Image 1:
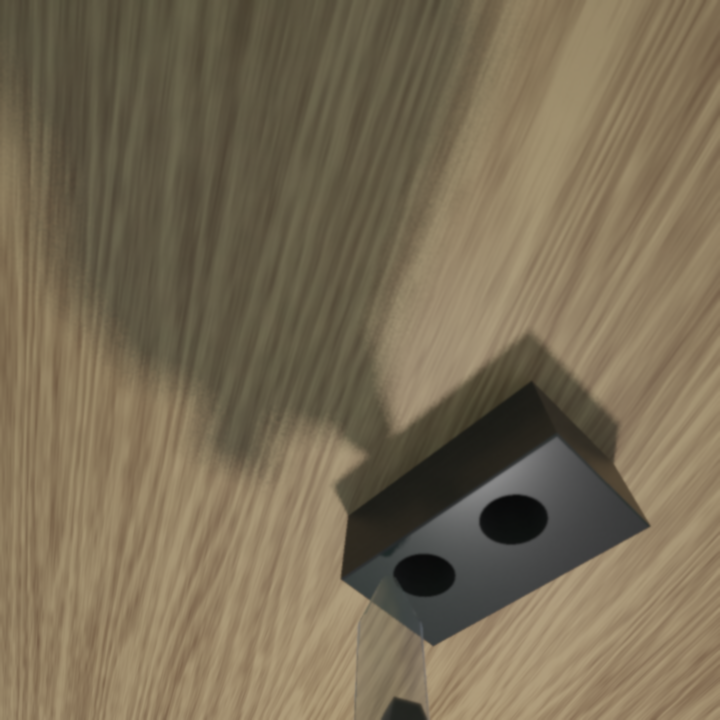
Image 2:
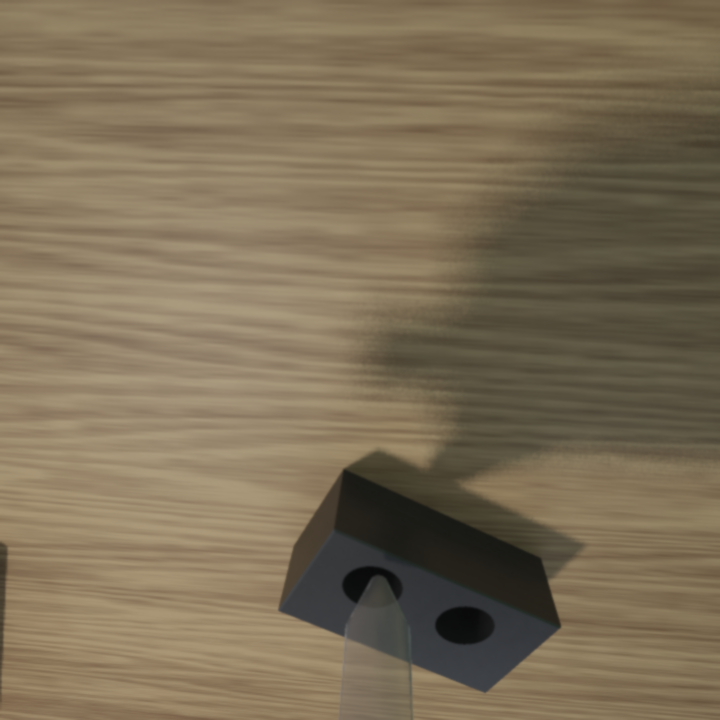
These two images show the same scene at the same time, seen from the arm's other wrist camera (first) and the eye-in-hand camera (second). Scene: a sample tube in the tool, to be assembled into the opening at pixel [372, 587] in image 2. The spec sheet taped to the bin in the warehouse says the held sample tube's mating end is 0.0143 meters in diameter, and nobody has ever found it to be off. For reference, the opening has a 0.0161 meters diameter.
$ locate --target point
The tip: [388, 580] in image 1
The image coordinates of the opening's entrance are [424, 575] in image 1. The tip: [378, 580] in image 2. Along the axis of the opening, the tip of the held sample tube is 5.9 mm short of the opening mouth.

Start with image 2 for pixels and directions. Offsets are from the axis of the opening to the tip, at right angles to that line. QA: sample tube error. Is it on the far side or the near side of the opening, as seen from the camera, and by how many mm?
Near side, 10 mm
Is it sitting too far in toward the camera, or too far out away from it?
Too far in toward the camera
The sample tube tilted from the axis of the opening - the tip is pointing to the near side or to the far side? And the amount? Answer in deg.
Near side, 1°
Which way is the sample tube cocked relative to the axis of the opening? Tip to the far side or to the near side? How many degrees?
Near side, 1°
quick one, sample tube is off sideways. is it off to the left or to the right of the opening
to the right
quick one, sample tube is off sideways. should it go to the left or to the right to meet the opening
to the left
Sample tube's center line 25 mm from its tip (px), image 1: [390, 684]
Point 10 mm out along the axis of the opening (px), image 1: [426, 610]
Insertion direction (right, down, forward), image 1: [0.07, -0.45, 0.89]
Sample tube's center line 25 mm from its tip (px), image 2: [376, 687]
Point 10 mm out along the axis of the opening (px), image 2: [370, 622]
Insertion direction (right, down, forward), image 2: [0.07, -0.46, 0.89]
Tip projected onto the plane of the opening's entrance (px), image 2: [379, 560]
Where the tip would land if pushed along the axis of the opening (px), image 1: [389, 561]
